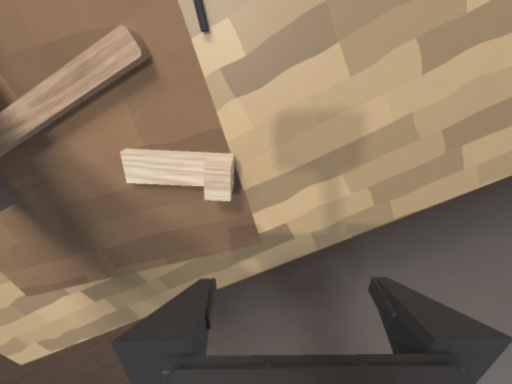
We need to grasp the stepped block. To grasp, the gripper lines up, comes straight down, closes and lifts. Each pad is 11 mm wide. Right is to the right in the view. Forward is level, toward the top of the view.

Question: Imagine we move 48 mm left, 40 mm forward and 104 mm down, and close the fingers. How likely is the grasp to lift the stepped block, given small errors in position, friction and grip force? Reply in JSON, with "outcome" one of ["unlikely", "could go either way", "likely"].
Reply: {"outcome": "likely"}

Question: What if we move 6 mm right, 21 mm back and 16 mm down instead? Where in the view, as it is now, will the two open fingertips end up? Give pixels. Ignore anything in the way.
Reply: (231, 286) and (361, 285)

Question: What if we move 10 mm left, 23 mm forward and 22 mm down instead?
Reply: (201, 228) and (345, 227)
